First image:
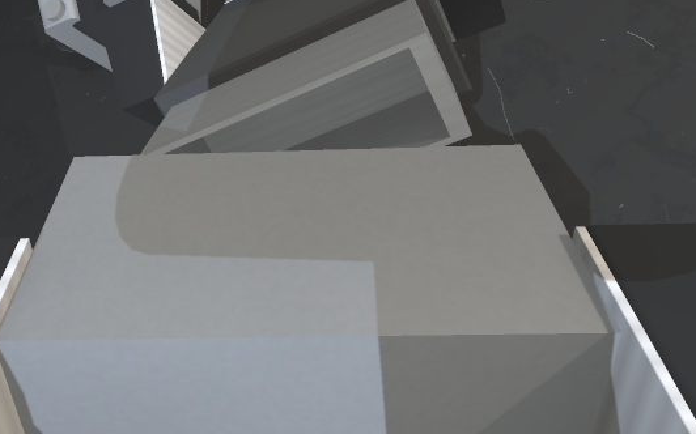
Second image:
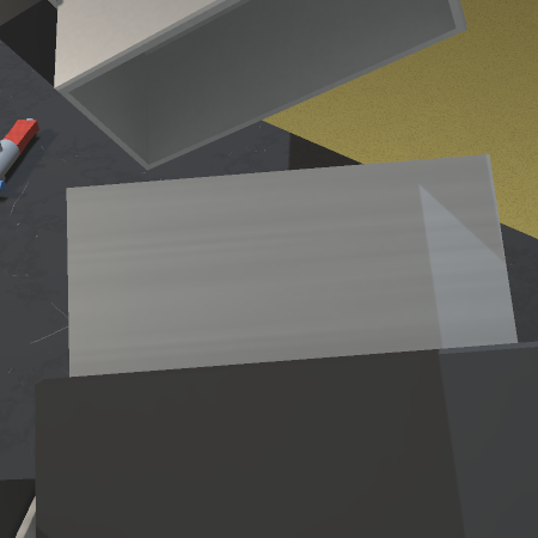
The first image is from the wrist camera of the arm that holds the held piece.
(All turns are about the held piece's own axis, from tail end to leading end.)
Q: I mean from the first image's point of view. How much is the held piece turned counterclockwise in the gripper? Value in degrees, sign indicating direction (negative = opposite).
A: 0.0
